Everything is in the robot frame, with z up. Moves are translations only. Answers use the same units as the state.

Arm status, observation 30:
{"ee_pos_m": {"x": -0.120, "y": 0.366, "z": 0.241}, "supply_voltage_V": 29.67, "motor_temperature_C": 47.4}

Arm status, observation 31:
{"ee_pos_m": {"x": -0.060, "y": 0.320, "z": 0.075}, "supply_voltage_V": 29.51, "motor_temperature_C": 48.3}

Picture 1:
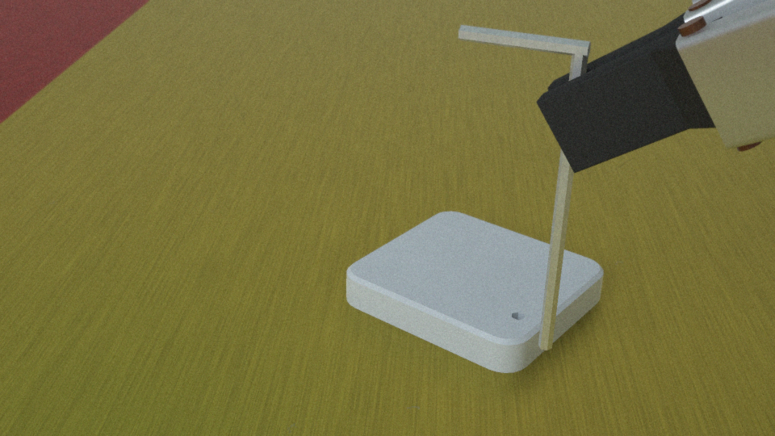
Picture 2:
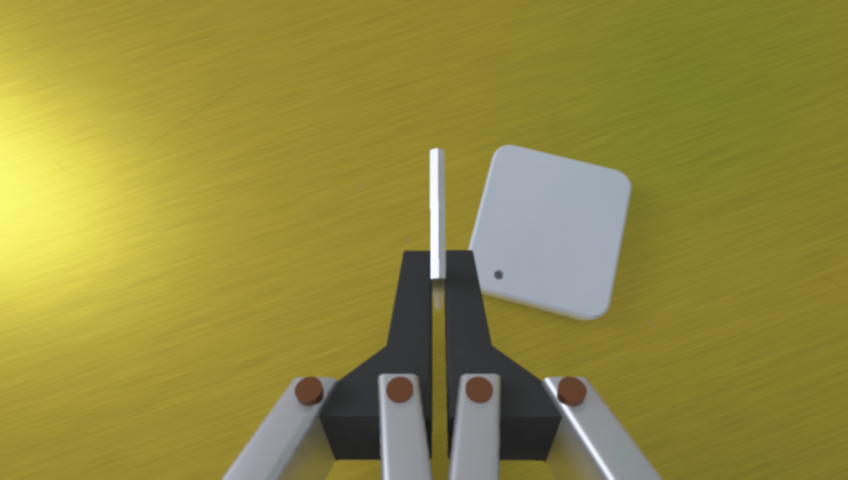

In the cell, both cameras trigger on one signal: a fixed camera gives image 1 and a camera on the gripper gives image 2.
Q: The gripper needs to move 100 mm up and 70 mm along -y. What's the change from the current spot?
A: {"x": 0.000, "y": -0.070, "z": 0.100}
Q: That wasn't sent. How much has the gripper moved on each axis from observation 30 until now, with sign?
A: {"x": 0.060, "y": -0.046, "z": -0.166}
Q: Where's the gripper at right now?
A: {"x": -0.060, "y": 0.320, "z": 0.075}
